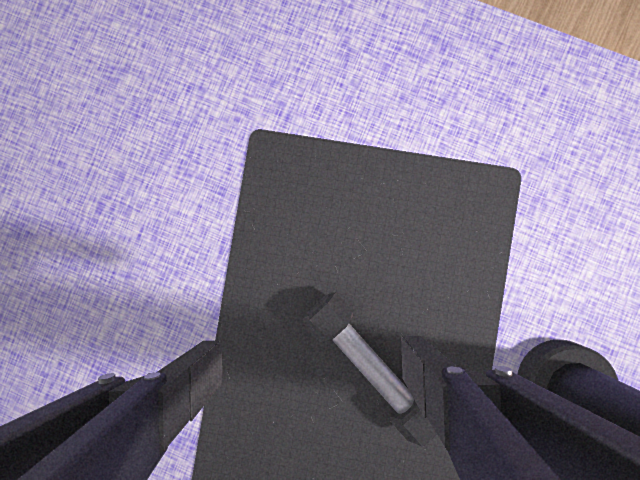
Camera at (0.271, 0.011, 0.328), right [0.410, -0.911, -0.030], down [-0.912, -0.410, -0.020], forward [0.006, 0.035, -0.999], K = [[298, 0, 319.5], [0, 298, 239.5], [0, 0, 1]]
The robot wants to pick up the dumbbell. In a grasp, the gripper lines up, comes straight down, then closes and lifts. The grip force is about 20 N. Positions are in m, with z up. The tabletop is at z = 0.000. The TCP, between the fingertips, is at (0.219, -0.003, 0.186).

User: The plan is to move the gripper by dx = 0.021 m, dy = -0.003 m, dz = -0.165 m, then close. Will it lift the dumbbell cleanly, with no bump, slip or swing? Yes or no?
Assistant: No

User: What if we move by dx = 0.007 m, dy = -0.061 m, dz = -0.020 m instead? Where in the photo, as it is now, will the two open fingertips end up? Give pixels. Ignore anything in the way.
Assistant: (343, 381) and (503, 378)

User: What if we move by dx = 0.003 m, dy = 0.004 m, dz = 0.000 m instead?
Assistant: (217, 352) and (397, 348)

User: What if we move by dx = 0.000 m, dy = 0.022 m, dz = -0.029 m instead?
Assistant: (205, 325) and (353, 321)

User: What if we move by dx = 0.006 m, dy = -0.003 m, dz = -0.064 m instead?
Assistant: (262, 319) and (386, 316)
